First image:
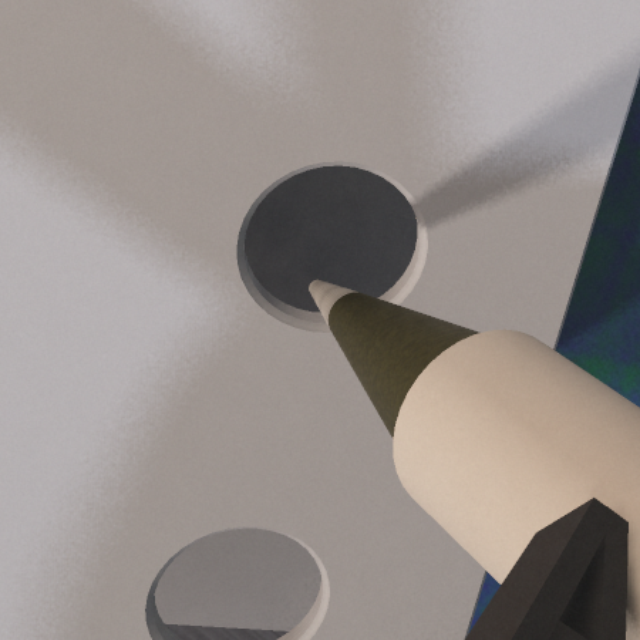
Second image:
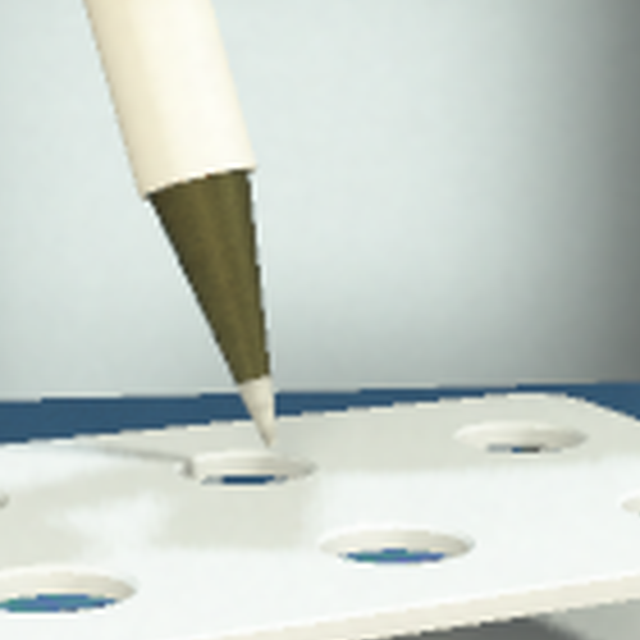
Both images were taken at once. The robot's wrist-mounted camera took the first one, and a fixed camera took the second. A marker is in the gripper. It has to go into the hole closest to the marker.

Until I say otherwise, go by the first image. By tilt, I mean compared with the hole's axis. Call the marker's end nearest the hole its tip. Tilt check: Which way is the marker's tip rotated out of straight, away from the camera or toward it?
The tip is rotated 2° away from the camera.

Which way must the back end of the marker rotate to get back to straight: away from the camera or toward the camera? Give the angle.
Away from the camera, 2°

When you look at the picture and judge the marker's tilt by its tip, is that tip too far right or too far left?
The tip is too far left.

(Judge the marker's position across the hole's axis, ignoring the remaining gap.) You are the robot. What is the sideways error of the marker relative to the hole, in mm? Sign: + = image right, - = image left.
-2.1 mm

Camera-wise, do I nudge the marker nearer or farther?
nearer

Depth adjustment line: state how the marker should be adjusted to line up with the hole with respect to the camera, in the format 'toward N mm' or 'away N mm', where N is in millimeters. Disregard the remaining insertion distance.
toward 2.5 mm
